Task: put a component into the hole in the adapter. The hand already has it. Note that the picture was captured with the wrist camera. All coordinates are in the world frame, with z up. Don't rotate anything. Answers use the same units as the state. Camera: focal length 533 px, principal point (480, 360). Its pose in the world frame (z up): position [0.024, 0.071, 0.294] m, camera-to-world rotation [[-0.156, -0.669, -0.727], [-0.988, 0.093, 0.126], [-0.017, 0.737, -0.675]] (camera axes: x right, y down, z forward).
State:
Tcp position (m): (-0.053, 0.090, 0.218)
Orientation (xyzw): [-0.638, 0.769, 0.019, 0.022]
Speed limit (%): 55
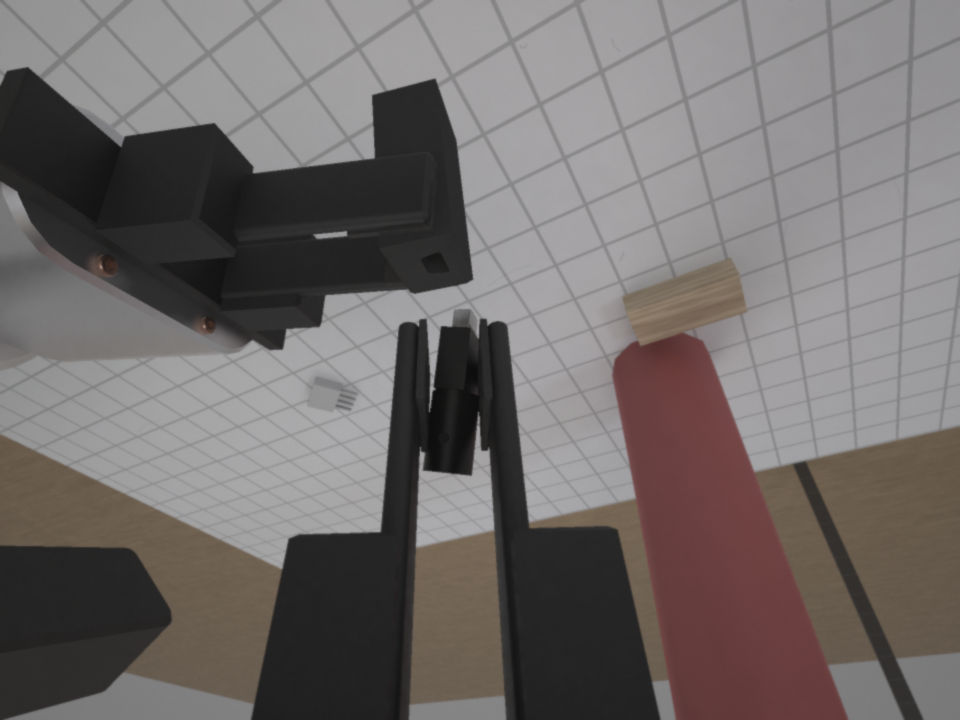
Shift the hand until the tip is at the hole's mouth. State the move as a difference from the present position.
(0.004, 0.007, -0.014)
